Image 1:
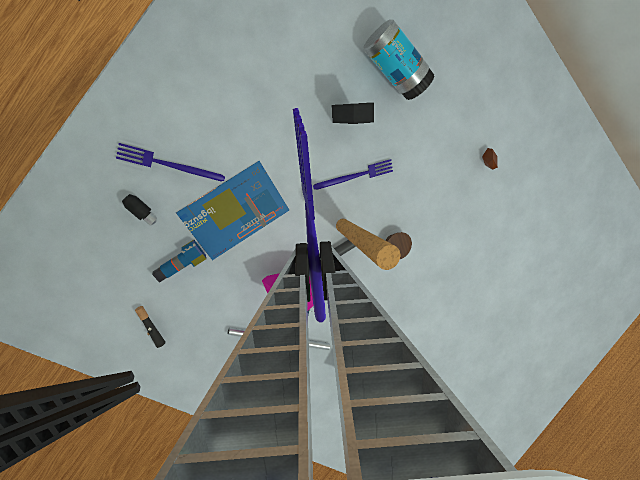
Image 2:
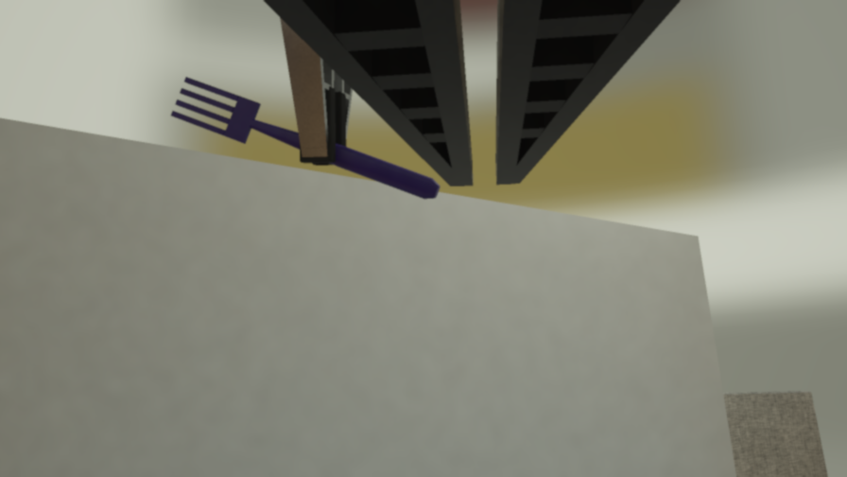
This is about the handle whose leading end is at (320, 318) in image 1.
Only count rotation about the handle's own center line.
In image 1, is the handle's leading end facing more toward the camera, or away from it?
away

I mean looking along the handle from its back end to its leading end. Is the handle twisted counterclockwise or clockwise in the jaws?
counterclockwise
